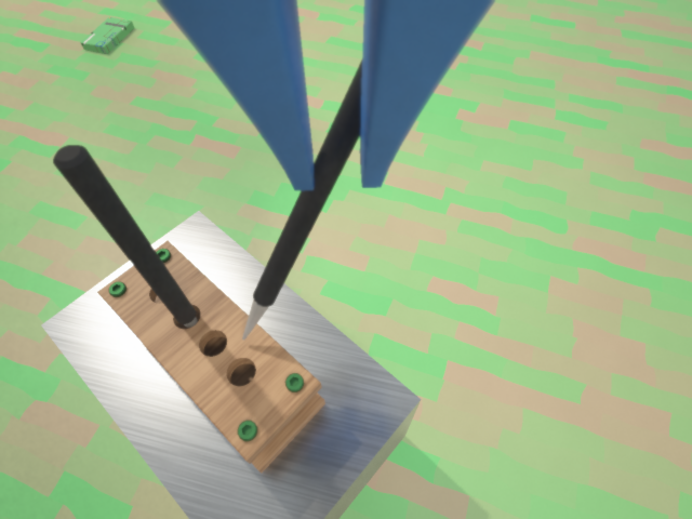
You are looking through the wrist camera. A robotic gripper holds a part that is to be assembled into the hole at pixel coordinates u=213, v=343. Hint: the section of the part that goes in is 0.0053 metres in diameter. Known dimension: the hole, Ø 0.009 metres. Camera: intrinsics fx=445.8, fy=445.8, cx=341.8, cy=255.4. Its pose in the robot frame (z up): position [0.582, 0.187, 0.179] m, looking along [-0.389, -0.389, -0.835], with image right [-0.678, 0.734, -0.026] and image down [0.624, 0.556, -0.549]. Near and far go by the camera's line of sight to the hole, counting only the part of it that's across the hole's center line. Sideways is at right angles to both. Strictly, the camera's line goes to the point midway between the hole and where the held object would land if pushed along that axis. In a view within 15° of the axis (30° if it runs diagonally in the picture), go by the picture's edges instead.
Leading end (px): (243, 338)
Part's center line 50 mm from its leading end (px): (302, 218)
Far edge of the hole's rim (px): (206, 332)
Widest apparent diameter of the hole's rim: 30 px
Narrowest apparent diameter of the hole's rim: 25 px
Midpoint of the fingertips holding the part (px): (337, 171)
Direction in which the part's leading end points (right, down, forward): [-0.42, 0.71, 0.57]
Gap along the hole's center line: 2.8 mm
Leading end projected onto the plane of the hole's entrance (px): (245, 342)
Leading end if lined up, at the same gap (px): (210, 339)

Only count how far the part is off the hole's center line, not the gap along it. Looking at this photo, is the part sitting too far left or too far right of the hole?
It's sitting too far right.

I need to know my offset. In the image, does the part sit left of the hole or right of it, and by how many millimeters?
Right of it, 8.5 mm

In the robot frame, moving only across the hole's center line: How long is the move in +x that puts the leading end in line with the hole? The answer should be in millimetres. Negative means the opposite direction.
+7.2

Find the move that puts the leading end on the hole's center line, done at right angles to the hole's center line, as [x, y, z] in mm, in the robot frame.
[7.2, -7.6, 0.0]

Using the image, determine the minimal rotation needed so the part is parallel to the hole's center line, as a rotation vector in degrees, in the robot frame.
[8, 30, 0]

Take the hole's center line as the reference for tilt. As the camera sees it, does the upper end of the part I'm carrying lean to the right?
Yes

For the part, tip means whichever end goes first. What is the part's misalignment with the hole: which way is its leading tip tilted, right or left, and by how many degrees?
Left, 31 degrees
